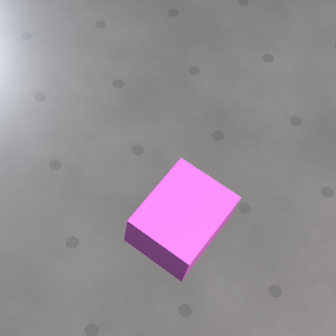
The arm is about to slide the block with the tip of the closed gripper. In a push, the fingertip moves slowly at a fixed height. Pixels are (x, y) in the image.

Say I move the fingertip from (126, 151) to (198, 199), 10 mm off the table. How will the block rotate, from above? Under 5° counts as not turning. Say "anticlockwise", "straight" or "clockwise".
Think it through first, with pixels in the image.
In the image, it goes mostly right.
The center of mass is at (181, 219).
The push's line passes above the center of mass.
Pushing right, above the center of mass, turns it clockwise.
Answer: clockwise
